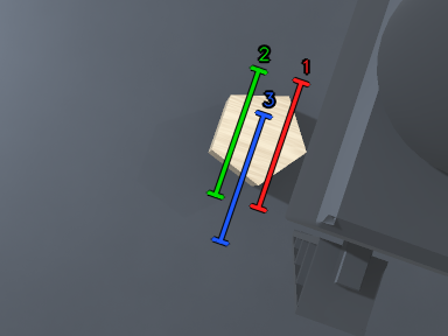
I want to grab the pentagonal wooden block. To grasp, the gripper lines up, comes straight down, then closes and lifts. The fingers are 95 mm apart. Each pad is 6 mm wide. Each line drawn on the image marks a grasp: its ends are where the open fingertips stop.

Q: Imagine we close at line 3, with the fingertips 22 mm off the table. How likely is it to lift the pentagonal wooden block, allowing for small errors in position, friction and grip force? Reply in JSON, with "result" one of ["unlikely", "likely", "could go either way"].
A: {"result": "unlikely"}
